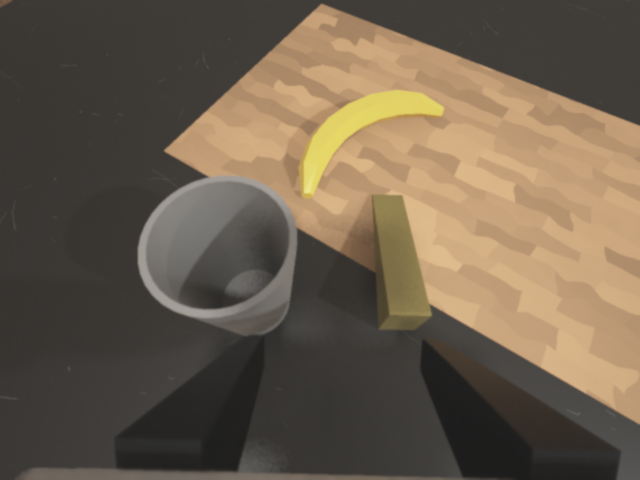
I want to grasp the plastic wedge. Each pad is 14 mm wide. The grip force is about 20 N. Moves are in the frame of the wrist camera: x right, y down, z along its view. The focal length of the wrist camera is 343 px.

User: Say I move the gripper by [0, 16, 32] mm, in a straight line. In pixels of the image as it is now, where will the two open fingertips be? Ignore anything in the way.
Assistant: [274, 360] and [402, 363]

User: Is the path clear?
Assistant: Yes.
